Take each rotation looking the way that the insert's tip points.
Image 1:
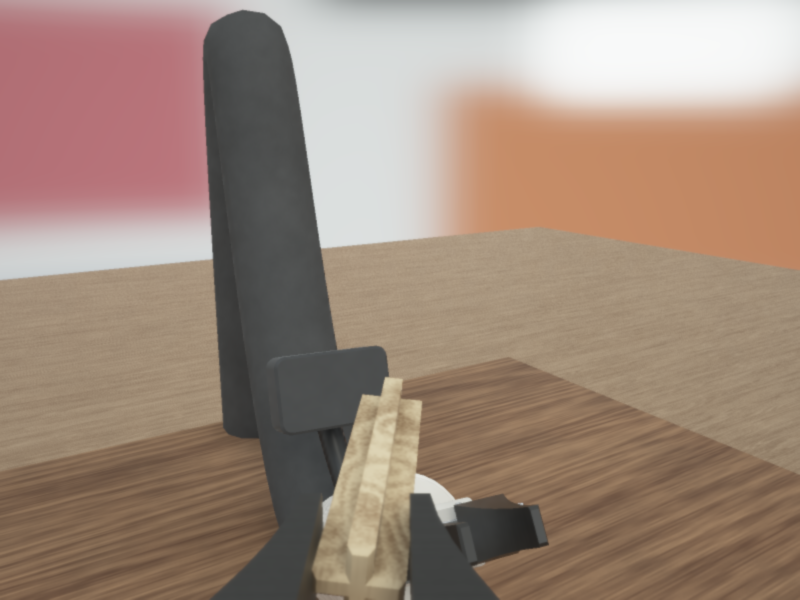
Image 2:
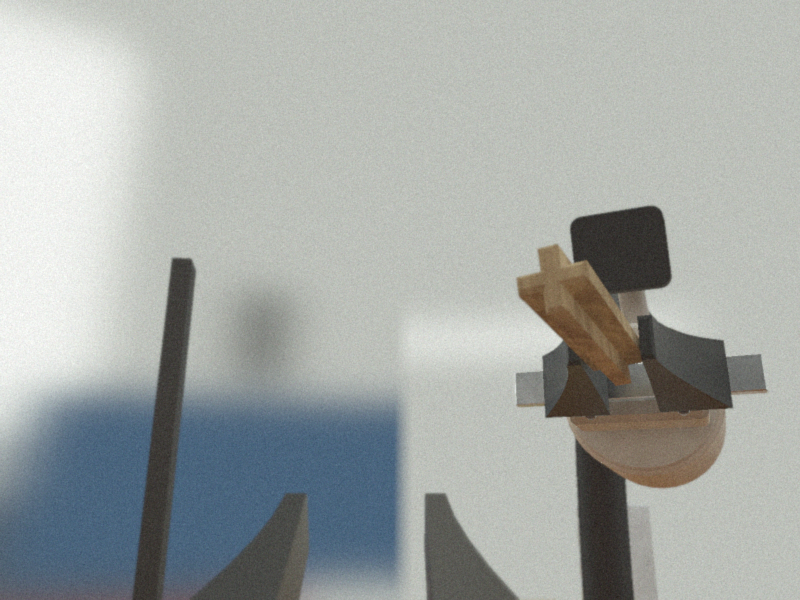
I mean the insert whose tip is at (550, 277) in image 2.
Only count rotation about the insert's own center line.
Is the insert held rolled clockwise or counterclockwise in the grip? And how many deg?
4.9° clockwise

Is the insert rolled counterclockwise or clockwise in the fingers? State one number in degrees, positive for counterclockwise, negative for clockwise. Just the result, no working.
-4.9
